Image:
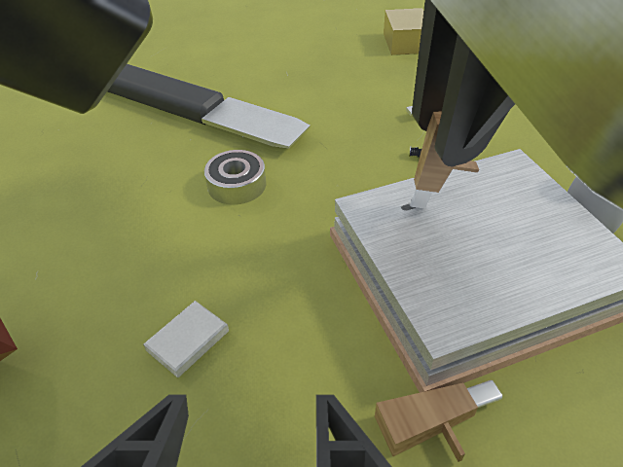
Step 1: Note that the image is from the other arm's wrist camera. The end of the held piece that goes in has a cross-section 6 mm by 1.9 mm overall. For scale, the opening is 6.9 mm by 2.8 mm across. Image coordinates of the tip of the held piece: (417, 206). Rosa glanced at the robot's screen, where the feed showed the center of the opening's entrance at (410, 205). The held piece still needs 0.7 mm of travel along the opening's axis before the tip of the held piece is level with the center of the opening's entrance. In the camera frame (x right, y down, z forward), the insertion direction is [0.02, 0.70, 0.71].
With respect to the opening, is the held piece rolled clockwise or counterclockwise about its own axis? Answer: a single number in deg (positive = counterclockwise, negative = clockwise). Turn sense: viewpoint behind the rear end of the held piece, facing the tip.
-20
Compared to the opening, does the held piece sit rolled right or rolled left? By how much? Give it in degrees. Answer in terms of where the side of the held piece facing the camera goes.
Left, 20°
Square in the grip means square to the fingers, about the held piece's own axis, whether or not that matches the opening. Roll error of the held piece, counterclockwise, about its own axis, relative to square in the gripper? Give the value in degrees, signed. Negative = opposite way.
-22
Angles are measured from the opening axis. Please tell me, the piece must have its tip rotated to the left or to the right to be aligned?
To the right.
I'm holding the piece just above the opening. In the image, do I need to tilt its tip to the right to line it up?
Yes
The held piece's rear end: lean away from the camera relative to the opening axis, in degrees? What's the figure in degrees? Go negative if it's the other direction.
+4
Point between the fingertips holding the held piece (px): (443, 141)
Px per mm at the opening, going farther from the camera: 1.9
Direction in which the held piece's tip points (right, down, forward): [-0.18, 0.71, 0.68]
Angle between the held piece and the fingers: 14°
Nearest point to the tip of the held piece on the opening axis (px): (411, 204)
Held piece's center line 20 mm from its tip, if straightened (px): (425, 159)
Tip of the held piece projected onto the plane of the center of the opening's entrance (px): (417, 207)
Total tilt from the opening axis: 12°
